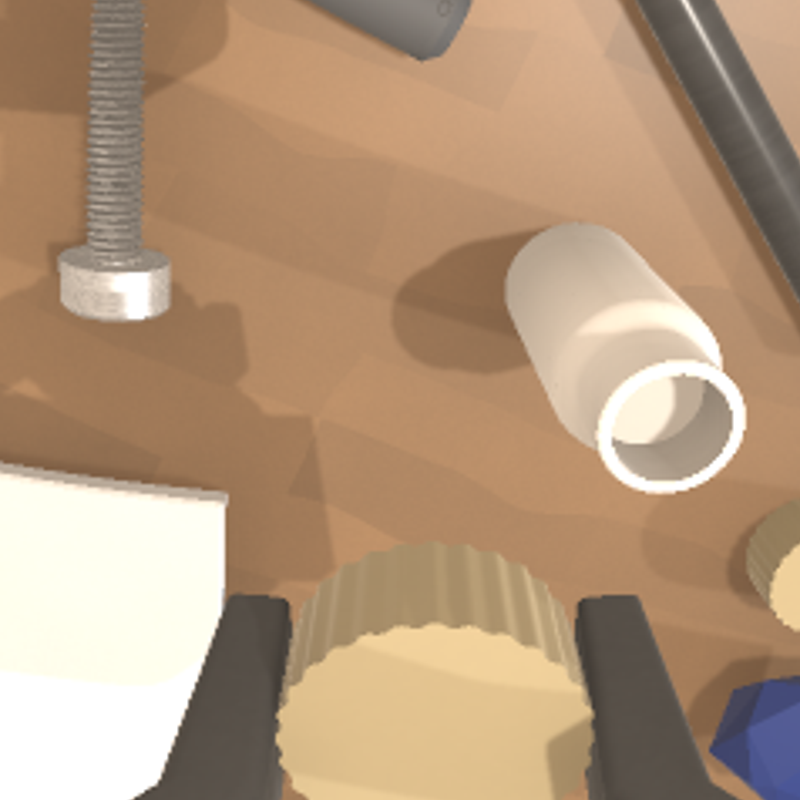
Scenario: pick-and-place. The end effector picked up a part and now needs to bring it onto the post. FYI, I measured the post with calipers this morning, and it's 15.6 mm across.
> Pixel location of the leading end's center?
[432, 653]
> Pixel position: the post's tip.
[672, 429]
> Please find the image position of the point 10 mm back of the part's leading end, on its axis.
[435, 726]
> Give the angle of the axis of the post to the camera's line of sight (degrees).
27 degrees
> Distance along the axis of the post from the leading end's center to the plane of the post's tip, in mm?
38.3 mm
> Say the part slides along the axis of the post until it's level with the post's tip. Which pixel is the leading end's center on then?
[405, 457]
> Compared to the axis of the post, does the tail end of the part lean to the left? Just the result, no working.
Yes
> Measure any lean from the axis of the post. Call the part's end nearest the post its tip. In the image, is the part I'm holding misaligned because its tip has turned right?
Yes
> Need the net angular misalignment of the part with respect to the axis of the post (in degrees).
3 degrees
